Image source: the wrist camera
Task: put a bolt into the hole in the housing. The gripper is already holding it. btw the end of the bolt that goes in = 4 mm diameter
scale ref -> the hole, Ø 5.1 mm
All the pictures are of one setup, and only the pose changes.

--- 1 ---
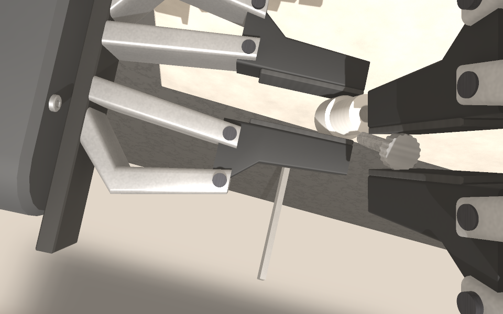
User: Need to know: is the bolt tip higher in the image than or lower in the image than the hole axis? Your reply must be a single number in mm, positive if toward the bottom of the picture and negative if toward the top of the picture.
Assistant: 7.1

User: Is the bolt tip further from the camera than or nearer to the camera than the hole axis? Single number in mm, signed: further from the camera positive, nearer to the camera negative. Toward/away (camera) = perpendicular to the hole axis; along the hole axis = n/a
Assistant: -2.8

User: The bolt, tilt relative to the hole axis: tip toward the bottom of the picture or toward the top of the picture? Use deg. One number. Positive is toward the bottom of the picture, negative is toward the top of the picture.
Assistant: -11
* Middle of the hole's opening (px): (367, 113)
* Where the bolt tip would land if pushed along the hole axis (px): (361, 138)
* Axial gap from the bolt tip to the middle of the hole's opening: 0.5 mm

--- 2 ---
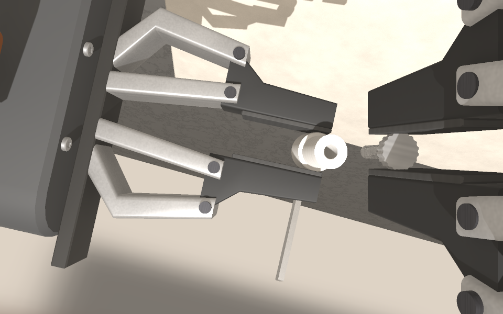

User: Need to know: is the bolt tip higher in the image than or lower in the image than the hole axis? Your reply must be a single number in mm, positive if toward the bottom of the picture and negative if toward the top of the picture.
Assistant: 0.1

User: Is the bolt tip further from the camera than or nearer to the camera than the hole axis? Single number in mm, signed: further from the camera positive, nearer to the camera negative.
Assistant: 3.2

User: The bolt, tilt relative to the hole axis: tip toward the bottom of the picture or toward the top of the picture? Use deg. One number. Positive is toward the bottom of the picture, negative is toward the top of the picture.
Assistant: 0
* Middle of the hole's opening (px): (331, 151)
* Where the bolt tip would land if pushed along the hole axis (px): (339, 152)
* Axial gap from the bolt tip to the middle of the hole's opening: 20.6 mm

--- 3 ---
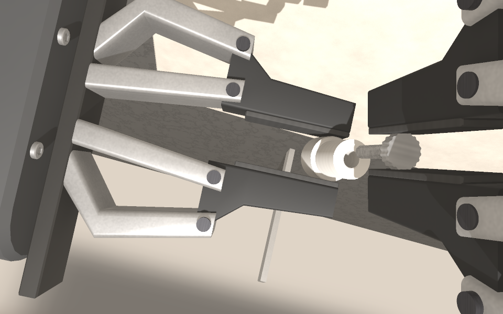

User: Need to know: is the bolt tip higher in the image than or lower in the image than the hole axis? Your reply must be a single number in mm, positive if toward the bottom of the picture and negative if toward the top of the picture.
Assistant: -2.3

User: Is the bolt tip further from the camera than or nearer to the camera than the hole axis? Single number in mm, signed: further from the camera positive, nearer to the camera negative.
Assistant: 2.9

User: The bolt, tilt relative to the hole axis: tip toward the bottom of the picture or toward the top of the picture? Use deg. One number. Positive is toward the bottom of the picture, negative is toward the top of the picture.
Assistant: 0
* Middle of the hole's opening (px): (351, 159)
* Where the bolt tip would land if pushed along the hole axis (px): (360, 151)
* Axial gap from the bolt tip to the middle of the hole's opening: 0.2 mm

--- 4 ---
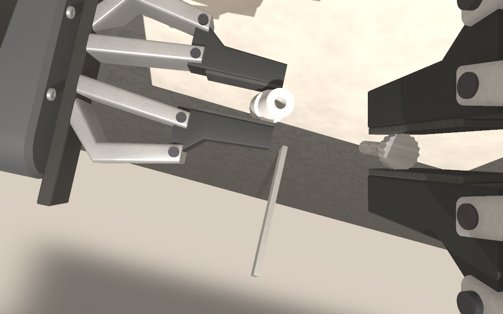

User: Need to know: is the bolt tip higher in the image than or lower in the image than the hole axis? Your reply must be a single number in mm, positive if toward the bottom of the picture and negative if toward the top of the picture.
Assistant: 20.6

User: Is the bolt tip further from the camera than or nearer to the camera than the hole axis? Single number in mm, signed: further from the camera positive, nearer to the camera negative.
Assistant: 6.5

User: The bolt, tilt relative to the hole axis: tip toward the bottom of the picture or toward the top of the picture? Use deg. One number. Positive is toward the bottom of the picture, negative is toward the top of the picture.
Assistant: -3
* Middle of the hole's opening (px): (280, 102)
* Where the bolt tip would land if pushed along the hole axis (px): (304, 148)
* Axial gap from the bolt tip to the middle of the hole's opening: 50.7 mm

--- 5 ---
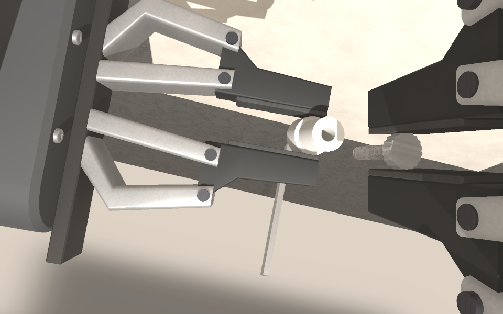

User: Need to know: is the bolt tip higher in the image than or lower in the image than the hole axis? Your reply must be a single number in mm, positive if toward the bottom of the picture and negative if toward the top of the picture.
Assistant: 6.6

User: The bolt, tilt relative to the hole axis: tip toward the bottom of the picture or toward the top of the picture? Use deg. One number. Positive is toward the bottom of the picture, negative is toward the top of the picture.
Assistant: 1
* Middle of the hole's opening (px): (328, 134)
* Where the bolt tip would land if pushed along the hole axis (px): (328, 153)
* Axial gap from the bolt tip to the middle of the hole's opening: 21.3 mm

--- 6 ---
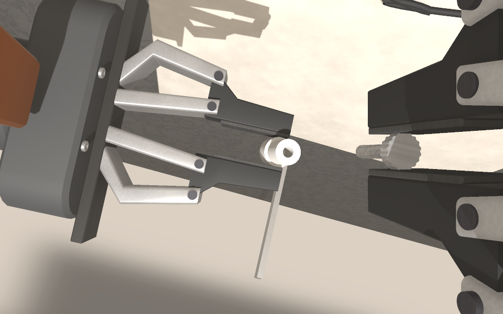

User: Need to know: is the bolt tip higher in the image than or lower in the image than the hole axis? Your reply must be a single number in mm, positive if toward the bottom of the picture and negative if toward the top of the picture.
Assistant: 0.0

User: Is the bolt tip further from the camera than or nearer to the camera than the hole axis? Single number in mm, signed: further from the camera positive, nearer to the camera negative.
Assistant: 0.0

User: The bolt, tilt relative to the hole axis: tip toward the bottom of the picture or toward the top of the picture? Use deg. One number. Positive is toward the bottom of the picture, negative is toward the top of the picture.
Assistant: 0
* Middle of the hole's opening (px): (288, 152)
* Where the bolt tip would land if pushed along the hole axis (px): (288, 152)
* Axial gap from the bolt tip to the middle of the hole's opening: 69.4 mm

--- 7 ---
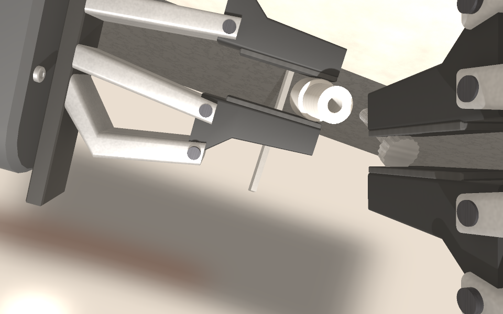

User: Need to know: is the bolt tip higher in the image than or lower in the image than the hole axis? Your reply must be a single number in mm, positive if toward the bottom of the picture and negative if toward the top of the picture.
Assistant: 0.2

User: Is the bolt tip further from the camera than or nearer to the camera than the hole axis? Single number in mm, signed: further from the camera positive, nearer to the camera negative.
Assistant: 4.2

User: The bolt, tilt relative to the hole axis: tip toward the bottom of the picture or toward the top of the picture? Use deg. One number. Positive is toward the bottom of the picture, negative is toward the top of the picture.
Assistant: -20
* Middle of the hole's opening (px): (335, 105)
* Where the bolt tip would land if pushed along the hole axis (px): (346, 108)
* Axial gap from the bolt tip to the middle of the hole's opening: 12.4 mm

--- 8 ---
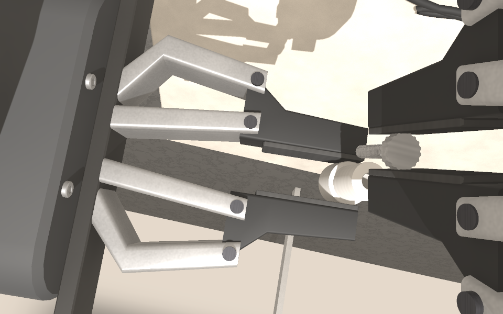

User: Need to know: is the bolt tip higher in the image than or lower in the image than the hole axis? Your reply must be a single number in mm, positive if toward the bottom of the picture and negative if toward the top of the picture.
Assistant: -9.3

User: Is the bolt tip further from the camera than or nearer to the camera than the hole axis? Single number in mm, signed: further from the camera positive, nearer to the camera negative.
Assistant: -3.1

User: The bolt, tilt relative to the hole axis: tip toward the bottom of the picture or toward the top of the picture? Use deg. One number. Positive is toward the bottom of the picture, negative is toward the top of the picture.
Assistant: -6
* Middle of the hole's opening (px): (369, 181)
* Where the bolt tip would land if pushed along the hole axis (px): (355, 153)
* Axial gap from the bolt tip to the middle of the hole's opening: 3.9 mm
